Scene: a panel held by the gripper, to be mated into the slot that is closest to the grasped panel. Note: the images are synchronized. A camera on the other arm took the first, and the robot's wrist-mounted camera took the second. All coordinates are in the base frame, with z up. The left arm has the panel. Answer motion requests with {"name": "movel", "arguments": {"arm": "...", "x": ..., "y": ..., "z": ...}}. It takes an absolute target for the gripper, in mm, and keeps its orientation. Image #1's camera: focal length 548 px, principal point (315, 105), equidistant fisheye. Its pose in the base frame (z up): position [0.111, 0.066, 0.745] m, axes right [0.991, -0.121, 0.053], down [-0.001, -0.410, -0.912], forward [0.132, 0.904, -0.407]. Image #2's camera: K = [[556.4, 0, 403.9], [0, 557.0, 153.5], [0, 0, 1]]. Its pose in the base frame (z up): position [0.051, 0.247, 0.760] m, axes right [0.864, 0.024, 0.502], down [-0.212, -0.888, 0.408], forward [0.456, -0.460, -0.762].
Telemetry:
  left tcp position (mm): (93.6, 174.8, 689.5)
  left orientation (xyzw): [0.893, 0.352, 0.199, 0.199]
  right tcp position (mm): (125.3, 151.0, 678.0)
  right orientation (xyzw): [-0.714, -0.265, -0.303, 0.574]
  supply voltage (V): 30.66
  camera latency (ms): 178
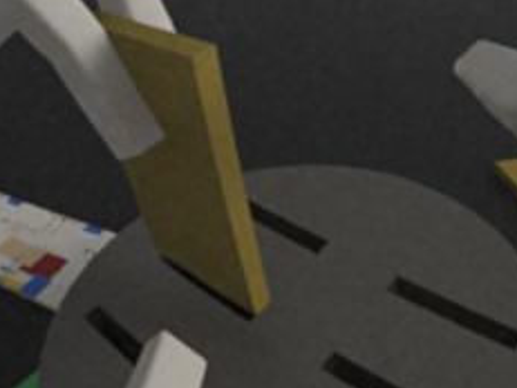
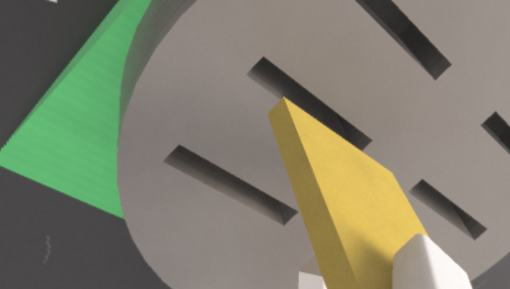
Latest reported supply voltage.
30.66 V
